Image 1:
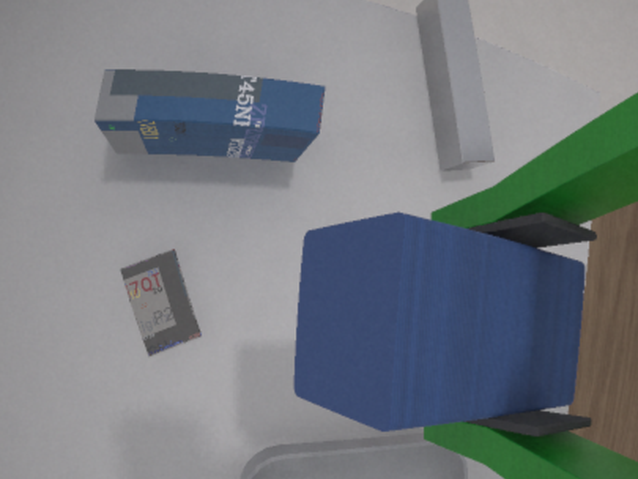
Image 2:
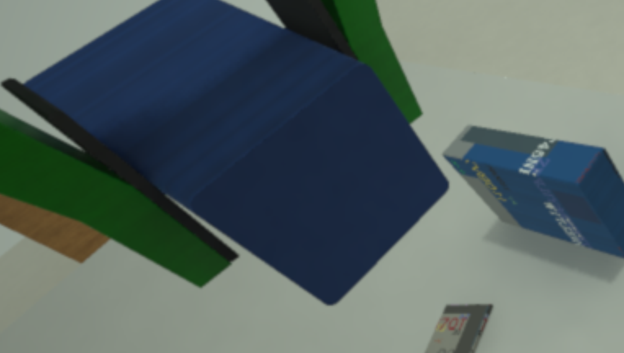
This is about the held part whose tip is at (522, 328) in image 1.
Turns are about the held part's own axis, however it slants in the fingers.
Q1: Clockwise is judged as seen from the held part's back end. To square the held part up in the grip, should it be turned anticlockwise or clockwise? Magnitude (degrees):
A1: 4.3 degrees anticlockwise
